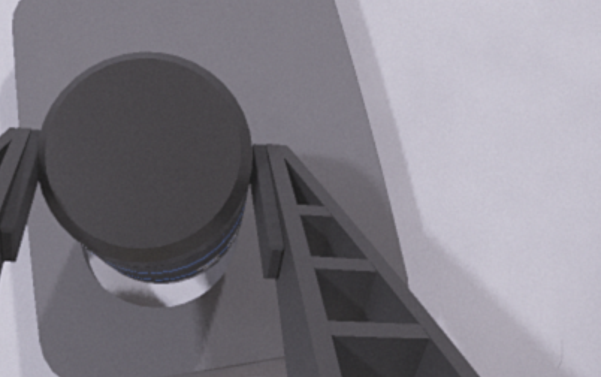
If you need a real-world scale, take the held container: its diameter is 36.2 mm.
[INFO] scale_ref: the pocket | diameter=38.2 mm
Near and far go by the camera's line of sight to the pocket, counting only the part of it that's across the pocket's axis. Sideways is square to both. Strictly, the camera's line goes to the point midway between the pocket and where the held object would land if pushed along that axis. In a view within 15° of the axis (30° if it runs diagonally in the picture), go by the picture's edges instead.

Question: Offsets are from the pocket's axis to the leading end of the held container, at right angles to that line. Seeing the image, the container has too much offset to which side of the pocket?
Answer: The right
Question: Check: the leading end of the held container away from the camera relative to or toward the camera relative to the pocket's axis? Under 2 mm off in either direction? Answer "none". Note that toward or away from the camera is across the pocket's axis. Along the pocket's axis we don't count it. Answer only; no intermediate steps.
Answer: none
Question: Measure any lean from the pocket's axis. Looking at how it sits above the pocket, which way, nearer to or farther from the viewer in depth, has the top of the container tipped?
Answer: Toward the viewer
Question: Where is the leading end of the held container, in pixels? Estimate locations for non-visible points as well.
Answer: (162, 203)
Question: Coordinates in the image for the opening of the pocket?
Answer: (158, 228)
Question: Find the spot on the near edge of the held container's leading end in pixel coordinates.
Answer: (189, 270)
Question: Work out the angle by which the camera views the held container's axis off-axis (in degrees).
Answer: 12
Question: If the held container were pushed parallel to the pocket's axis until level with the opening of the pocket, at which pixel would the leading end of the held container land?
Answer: (168, 221)
